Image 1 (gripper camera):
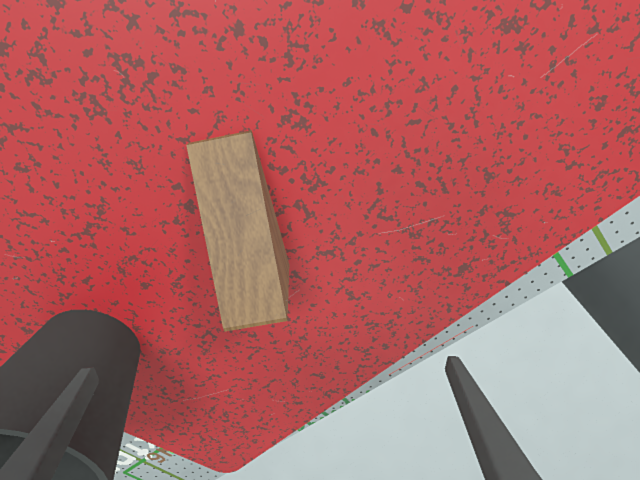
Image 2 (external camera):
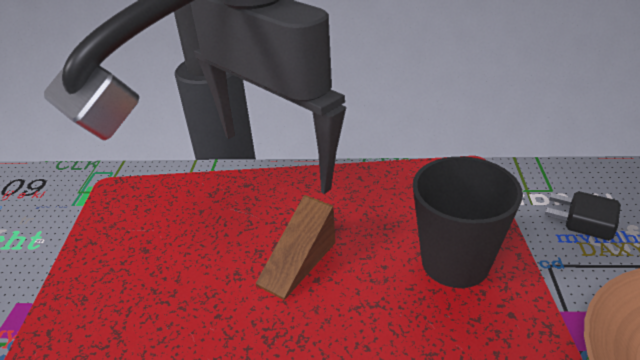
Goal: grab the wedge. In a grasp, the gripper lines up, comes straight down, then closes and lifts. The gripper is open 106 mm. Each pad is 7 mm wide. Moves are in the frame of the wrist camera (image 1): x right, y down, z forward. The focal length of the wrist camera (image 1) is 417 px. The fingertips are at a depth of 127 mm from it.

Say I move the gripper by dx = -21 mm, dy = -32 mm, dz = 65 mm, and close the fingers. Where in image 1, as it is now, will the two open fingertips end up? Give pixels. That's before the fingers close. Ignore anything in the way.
(126, 256) and (358, 251)

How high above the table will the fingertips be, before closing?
21 mm

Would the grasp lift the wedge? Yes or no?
Yes

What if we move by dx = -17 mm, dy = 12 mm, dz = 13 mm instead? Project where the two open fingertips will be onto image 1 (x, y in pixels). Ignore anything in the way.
(65, 398) and (384, 387)

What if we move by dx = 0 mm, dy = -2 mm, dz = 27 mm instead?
(136, 343) and (424, 334)
